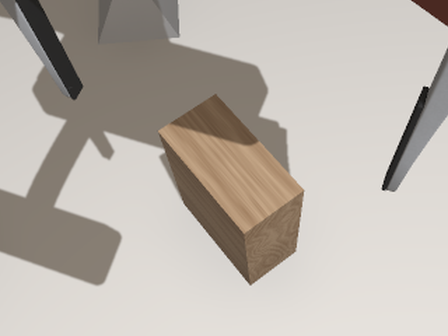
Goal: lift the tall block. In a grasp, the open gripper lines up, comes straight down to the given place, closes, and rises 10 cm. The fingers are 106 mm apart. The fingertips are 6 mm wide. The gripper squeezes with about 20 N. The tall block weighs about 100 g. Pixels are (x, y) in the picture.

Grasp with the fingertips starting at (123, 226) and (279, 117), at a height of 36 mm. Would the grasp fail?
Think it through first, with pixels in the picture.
Way in: clear.
The fingers overlap it by 41 mm from their tips.
Width at the pads: 32 mm
Once gripped, the pads press on it head-on.
Weight: about 100 g
Center of mass: (234, 198), 25 mm horizontally from the middle of where it's gripped
The pads can hold that.
Answer: No.
